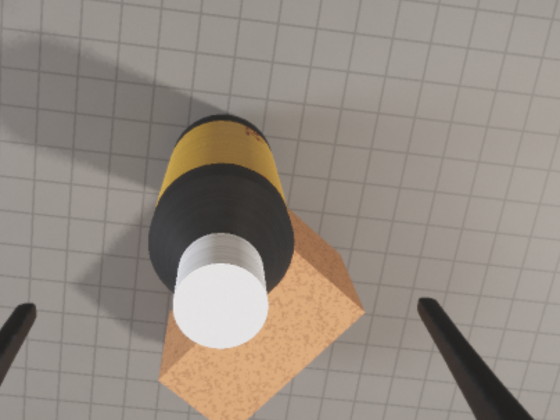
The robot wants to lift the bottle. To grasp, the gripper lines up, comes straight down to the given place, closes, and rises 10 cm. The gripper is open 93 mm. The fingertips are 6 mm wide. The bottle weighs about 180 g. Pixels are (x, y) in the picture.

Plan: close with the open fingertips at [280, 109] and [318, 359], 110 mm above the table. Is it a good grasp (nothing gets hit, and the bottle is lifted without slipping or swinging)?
No.
